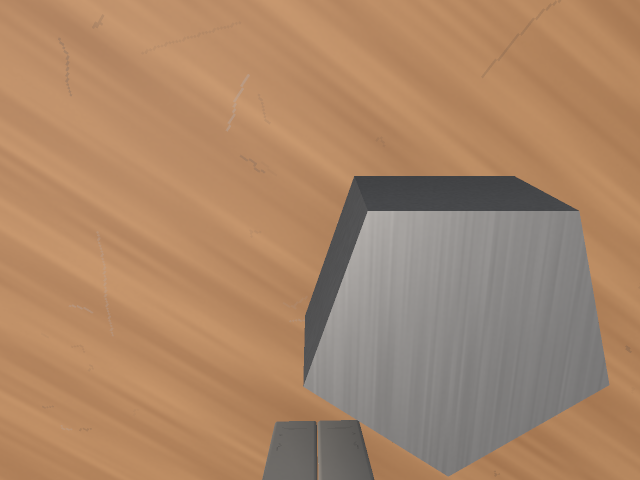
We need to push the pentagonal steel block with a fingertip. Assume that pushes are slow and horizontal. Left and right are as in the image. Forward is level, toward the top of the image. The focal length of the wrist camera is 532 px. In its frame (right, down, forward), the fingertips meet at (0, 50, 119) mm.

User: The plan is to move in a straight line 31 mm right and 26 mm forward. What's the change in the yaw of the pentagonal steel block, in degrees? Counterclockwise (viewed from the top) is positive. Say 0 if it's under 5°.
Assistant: 41
